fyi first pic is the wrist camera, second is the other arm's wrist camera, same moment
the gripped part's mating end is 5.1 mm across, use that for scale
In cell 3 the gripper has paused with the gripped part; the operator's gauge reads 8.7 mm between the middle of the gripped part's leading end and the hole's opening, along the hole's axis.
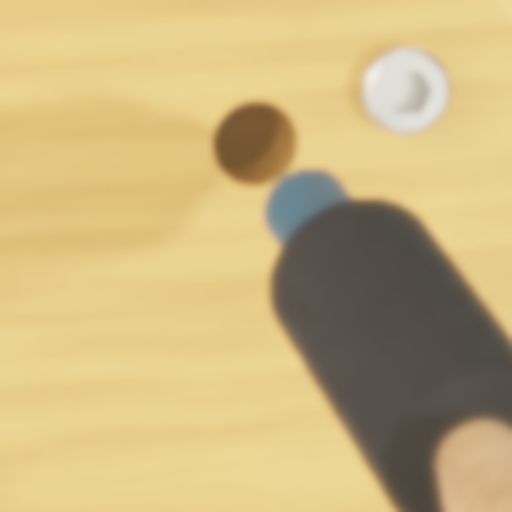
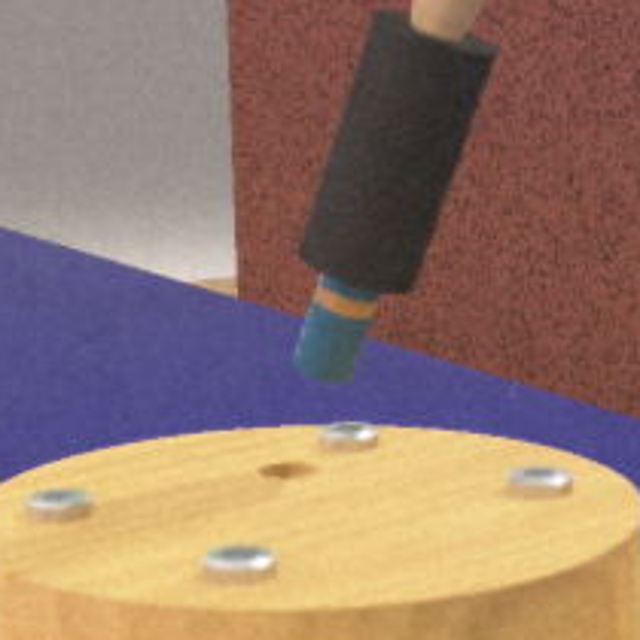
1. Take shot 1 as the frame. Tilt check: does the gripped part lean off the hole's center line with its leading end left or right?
left
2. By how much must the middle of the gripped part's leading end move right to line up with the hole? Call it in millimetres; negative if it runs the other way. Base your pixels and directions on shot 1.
-2
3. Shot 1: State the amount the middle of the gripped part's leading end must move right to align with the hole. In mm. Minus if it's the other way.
-2
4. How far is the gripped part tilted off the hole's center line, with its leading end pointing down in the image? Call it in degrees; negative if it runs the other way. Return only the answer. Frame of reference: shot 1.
-18
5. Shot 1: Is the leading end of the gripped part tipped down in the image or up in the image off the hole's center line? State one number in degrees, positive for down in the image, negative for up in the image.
-18
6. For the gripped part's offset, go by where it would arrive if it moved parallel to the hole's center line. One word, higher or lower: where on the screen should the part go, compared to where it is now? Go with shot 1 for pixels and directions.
higher
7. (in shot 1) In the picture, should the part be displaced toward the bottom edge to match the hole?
No
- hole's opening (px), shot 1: (255, 143)
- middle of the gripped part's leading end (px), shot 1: (303, 205)
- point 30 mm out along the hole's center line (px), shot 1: (334, 212)
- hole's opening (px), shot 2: (288, 470)
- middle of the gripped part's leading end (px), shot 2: (321, 370)
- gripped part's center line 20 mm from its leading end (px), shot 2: (398, 141)
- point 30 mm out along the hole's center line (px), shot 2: (277, 109)
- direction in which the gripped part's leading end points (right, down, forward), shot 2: [-0.28, 0.85, 0.45]
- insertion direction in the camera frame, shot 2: [0.04, 0.95, 0.31]
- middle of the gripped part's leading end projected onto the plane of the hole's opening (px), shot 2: (324, 472)
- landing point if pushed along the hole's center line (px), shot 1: (282, 185)
